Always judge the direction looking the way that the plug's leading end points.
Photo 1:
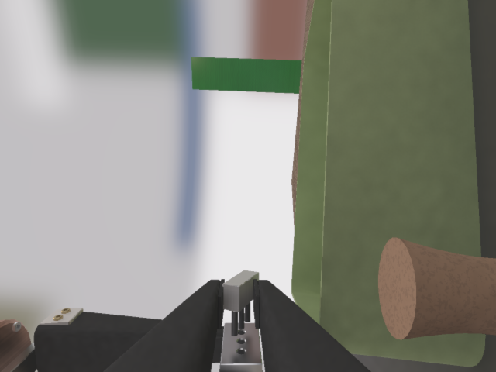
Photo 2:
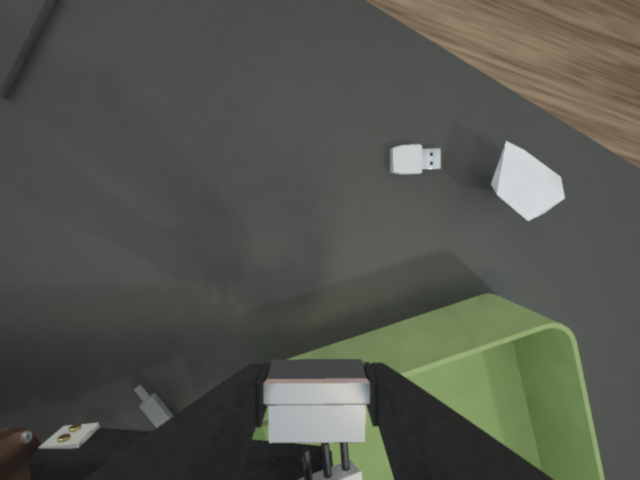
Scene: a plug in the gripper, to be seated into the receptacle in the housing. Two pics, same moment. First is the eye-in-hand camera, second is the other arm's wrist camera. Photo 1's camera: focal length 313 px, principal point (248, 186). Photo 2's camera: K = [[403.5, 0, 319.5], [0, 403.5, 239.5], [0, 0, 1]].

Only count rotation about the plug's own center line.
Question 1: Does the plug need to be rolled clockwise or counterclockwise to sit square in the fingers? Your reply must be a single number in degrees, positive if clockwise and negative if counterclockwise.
-25
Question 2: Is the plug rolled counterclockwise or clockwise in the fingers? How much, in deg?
clockwise, 25°
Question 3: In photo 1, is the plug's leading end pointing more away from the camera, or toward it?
away
